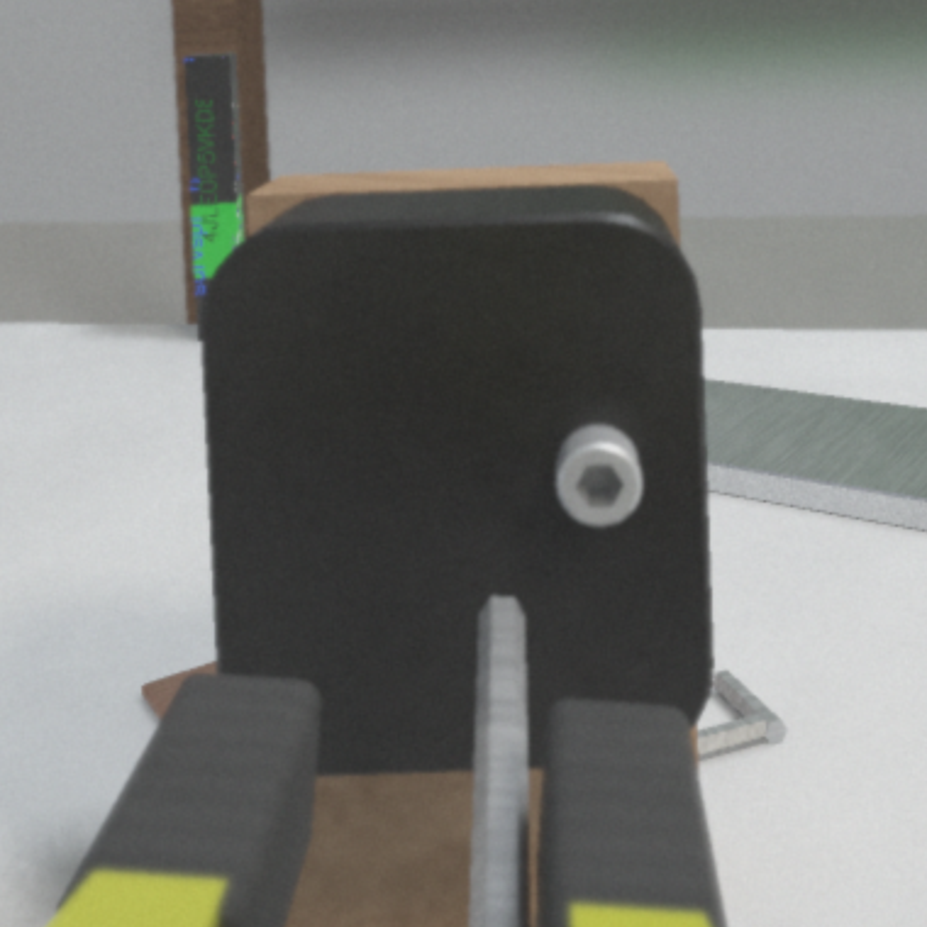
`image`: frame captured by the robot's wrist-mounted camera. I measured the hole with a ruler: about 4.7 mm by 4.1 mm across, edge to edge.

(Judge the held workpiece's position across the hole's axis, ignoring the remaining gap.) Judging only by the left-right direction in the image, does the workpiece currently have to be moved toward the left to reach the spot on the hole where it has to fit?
No
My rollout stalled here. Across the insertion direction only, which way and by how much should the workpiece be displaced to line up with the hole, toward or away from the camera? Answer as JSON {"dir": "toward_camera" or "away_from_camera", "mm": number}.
{"dir": "toward_camera", "mm": 8}
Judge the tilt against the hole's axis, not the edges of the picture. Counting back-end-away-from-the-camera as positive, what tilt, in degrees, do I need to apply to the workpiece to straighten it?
-9 degrees
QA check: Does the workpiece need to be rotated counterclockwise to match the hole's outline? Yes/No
Yes
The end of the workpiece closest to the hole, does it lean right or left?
It leans left.
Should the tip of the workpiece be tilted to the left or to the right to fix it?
The tip should be tilted to the right.
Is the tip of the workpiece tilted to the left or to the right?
The tip is tilted to the left.
